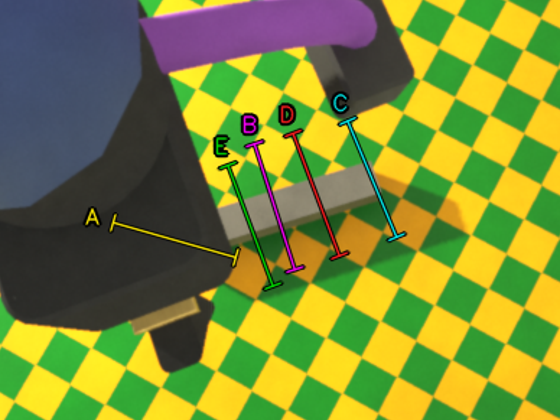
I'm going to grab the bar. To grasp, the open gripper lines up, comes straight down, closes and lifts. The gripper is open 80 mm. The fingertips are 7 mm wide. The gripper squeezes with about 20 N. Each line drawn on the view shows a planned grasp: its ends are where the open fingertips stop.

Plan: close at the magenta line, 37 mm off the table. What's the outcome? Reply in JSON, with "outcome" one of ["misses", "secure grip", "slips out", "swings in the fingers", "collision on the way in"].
{"outcome": "misses"}
